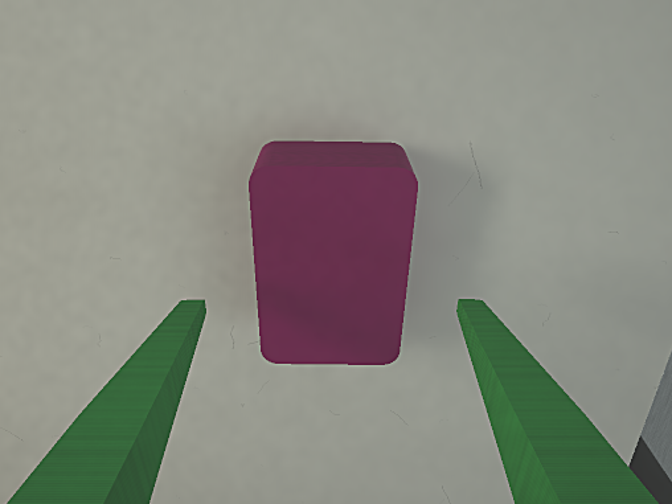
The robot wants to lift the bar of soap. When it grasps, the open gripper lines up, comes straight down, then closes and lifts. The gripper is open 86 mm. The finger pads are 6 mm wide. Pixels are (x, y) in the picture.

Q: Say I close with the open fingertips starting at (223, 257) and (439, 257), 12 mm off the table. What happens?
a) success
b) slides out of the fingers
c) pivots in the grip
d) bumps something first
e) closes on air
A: a
